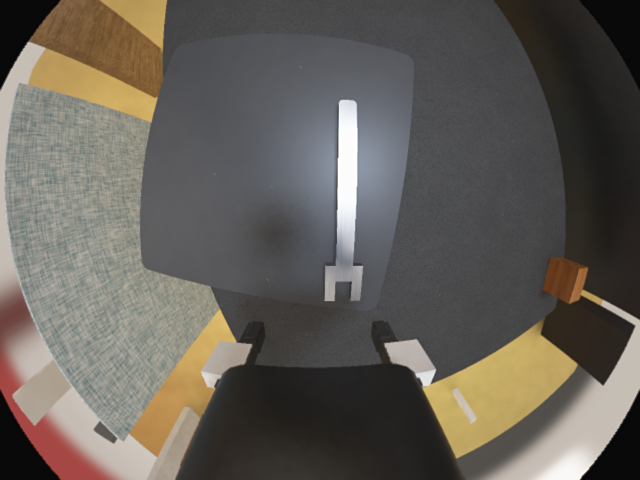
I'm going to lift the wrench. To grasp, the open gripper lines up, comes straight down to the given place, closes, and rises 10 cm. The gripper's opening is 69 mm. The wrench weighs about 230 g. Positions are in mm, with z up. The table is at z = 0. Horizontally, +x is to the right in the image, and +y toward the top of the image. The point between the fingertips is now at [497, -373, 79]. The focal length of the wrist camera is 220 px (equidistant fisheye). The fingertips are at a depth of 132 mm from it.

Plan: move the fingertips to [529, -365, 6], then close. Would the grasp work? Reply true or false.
true

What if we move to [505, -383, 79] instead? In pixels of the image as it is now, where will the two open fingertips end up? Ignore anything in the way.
[278, 341] and [381, 339]

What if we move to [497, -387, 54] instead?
[273, 325] and [362, 324]

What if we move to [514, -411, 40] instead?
[298, 339] and [376, 337]

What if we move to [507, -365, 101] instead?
[273, 340] and [399, 336]

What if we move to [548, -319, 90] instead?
[351, 252] and [463, 250]

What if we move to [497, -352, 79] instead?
[261, 301] and [374, 300]

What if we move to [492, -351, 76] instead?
[254, 296] and [365, 296]
